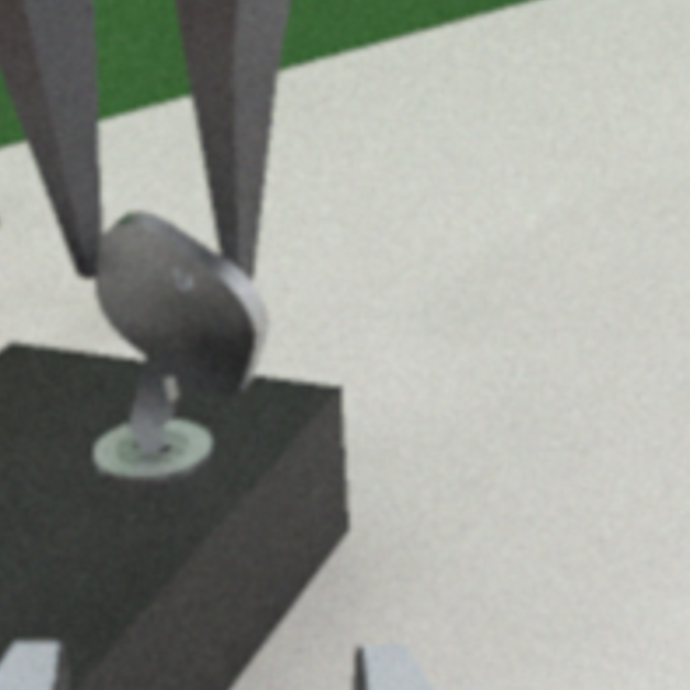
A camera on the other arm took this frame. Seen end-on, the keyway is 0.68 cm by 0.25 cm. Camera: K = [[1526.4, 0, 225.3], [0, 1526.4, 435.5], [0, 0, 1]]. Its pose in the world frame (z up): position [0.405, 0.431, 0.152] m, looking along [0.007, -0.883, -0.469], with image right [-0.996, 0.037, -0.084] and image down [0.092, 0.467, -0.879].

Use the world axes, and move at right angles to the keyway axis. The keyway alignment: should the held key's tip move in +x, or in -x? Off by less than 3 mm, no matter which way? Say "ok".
ok
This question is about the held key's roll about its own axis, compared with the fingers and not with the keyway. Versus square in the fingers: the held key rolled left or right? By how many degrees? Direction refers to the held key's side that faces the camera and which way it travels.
Hard to tell from this view: probably between 23° left and 20° right. I'd look again from closer, or from another side.
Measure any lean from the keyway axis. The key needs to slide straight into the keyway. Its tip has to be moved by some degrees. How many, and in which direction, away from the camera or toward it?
31 degrees, toward the camera.
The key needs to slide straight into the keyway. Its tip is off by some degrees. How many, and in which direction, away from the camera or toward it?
31 degrees, away from the camera.
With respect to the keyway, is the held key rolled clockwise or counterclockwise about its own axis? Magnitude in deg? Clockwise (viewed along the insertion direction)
Unclear from this view: probably between 32° clockwise and 11° counterclockwise. A closer look or another angle would help.
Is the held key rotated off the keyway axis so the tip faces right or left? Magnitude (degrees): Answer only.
Left, 11°
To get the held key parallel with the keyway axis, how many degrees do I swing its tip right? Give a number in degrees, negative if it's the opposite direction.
11
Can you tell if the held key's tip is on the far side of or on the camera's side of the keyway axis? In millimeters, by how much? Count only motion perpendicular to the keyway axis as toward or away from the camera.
Camera's side, 1 mm
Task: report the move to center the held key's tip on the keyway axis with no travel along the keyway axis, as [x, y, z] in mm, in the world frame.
[-0.9, -0.8, 0.0]
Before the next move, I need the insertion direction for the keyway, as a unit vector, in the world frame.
[0.00, 0.00, -1.00]
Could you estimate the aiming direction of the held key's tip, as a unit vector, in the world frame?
[0.22, -0.50, -0.84]
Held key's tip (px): [146, 445]
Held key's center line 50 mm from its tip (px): [190, 257]
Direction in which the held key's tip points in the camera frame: [-0.17, 0.53, 0.83]
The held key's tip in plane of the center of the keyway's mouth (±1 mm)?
Yes
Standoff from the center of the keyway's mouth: 1 mm
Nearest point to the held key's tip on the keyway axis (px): [151, 442]
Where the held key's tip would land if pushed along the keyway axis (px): [146, 449]
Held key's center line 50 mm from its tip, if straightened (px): [110, 154]
